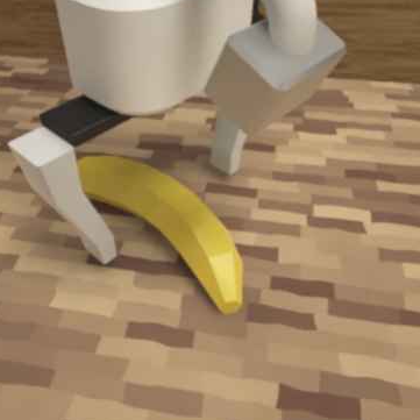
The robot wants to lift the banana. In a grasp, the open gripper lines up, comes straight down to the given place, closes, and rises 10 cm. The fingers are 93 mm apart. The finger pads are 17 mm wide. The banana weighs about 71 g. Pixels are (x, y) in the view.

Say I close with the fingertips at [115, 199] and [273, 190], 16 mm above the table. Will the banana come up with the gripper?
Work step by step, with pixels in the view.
Way in: a finger hits the banana at [113, 180].
Answer: No
